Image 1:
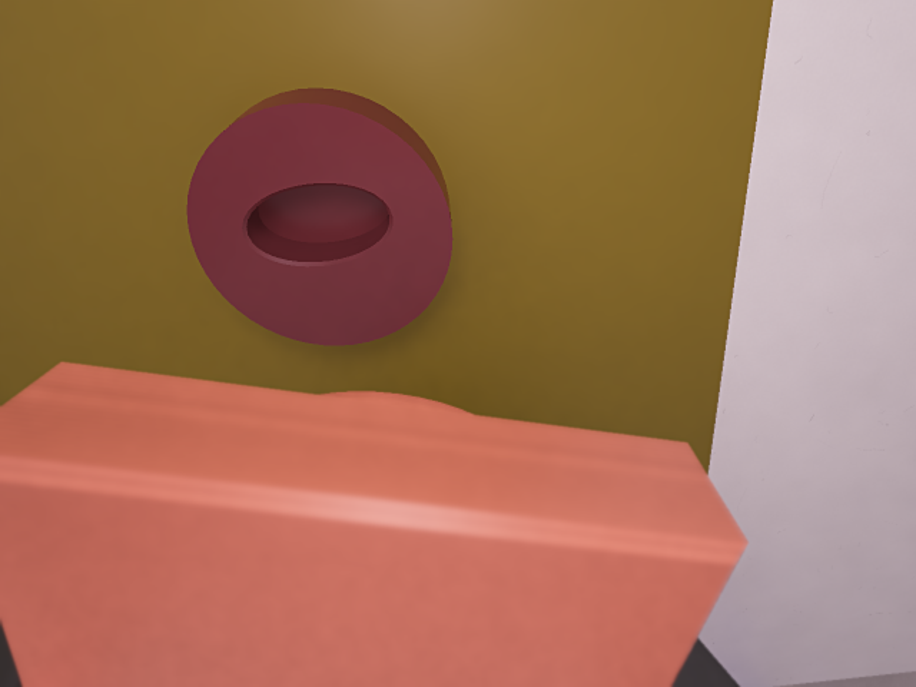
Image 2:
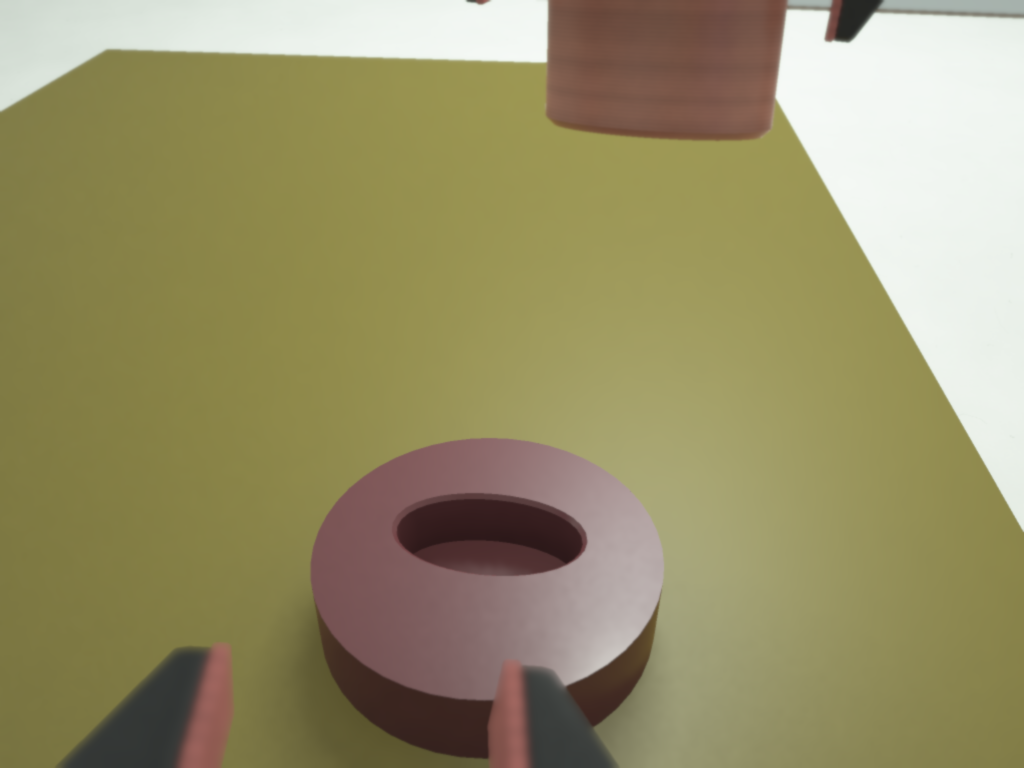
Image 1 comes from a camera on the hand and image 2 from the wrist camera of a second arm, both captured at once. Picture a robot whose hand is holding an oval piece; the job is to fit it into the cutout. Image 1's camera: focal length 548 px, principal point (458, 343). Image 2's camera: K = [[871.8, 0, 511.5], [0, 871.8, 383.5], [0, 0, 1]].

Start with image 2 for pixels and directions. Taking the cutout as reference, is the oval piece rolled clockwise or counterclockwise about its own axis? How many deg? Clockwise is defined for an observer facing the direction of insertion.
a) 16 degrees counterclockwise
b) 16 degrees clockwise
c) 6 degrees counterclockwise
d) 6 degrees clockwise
b
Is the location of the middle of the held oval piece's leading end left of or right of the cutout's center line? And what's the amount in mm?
24.9 mm right
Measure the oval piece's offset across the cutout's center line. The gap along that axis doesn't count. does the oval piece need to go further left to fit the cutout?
yes
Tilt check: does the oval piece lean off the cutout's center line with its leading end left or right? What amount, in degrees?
1 degree right
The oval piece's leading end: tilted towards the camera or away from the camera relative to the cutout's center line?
towards
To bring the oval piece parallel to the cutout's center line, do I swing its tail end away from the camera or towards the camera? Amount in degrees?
9 degrees towards
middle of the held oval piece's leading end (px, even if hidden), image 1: (393, 440)
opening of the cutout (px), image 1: (317, 226)
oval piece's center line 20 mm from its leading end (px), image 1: (373, 554)
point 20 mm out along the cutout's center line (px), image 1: (304, 261)
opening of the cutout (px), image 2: (489, 532)
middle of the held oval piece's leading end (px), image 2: (653, 129)
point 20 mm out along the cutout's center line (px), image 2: (488, 457)
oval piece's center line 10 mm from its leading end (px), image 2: (658, 57)
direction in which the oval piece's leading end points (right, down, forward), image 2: [0.00, 0.90, 0.44]
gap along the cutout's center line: 84.7 mm
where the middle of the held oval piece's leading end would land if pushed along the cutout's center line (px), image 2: (610, 537)
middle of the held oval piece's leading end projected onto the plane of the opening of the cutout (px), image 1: (408, 207)
